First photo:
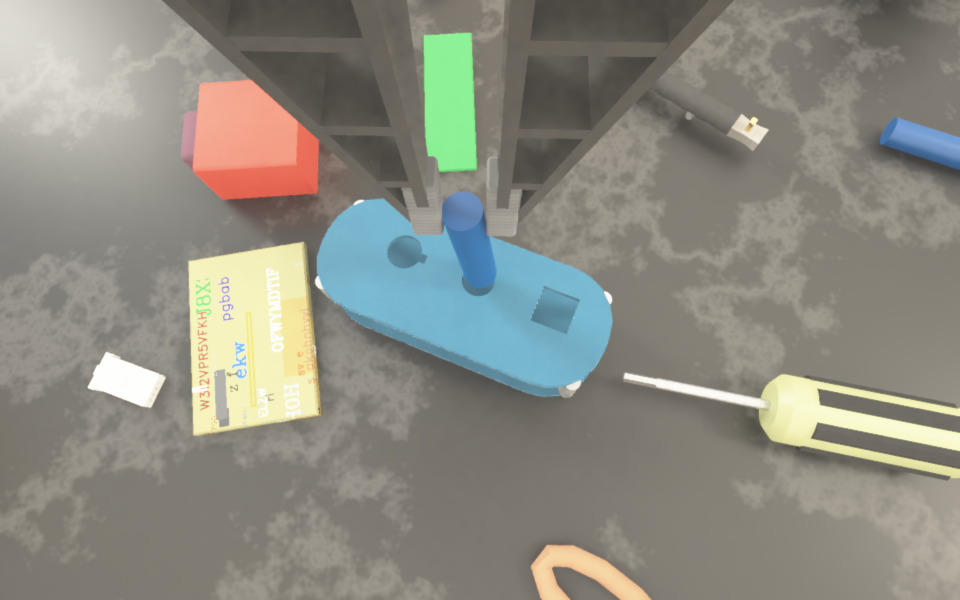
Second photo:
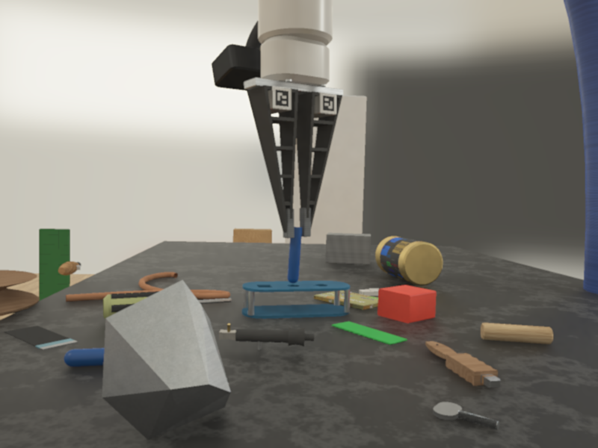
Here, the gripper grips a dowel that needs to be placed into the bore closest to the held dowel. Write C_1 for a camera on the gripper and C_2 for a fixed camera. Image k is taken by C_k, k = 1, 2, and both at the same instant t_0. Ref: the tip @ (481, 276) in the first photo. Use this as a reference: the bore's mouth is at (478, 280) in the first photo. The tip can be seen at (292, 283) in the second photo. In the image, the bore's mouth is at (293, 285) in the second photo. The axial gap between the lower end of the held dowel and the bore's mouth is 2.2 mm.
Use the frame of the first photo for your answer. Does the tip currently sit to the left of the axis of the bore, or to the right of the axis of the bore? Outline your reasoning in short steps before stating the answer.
Tip at (481, 276), bore at (478, 280)
Gap along the axis ≈ 2.2 mm
Pushed straight in, it lands at (482, 278)
Its miss has a component of 3.8 px right
Scale that way ≈ 3.29 px/mm
Offset = 3.8 / 3.29 = 1.2 mm
=> Right
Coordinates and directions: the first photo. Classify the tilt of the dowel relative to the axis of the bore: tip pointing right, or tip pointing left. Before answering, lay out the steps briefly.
Tip at (481, 276)
30 mm back along its center line: (470, 240)
If it were straight, that would be at (476, 240)
The difference has a component of 6.1 px left
At about 3.95 px/mm, that's 6.1 / 3.95 = 1.5 mm
Its top leans asin(1.5 / 30) = 3° that way, so its tip points right
=> Right
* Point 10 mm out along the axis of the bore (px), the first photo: (476, 269)
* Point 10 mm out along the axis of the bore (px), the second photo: (293, 274)
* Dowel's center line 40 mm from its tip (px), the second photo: (295, 236)
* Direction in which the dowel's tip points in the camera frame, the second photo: [-0.07, 1.00, 0.02]
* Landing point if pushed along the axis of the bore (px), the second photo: (292, 285)
